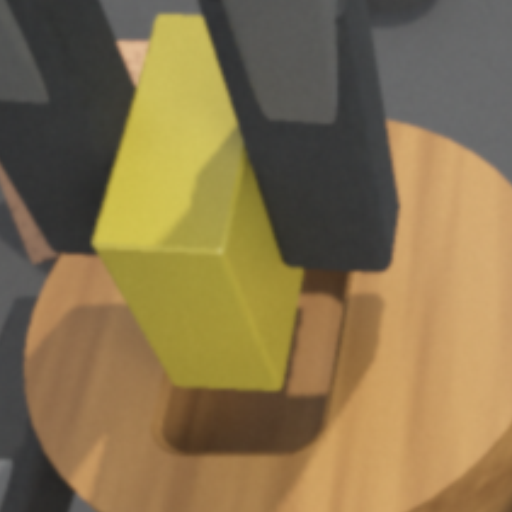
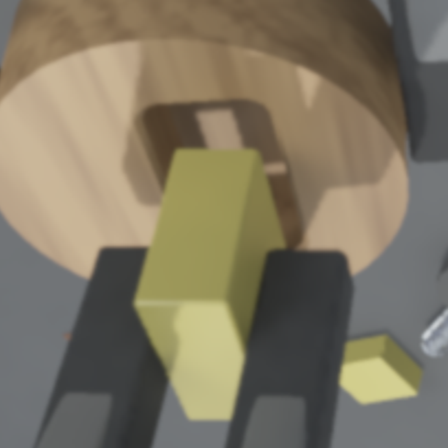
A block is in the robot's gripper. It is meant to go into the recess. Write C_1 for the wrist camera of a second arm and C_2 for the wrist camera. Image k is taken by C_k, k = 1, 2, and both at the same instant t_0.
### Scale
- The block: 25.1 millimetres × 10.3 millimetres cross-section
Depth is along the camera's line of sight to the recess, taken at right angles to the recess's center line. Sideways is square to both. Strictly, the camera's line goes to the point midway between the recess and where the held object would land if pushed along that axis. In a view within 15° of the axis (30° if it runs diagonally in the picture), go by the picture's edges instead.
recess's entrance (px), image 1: (262, 315)
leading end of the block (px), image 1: (249, 279)
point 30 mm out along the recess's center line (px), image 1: (151, 109)
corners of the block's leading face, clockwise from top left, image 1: (220, 176), (320, 182), (282, 392), (171, 387)
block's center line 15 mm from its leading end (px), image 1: (213, 188)
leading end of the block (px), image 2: (238, 215)
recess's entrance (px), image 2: (228, 187)
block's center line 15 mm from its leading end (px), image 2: (218, 307)
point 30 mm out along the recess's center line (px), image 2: (211, 385)
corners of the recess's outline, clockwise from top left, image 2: (134, 109), (265, 101), (307, 253), (196, 261)
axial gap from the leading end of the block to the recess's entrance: 2.6 mm
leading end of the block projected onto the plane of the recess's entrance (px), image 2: (239, 199)
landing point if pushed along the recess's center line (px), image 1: (257, 294)
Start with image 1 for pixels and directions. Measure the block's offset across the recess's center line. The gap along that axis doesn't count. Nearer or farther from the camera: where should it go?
nearer
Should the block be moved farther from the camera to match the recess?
No
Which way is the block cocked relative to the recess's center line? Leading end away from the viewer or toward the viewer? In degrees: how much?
away, 4.7°
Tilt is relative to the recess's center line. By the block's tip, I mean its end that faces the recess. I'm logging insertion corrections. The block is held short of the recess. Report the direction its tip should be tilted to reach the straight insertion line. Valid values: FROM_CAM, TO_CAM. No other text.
TO_CAM
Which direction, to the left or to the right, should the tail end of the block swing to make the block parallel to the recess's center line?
left
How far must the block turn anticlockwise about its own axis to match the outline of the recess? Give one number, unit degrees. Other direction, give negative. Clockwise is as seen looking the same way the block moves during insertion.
0.0
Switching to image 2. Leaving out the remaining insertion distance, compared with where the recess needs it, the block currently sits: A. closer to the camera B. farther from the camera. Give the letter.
B
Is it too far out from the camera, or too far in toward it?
Too far out from the camera, 2.2 mm.
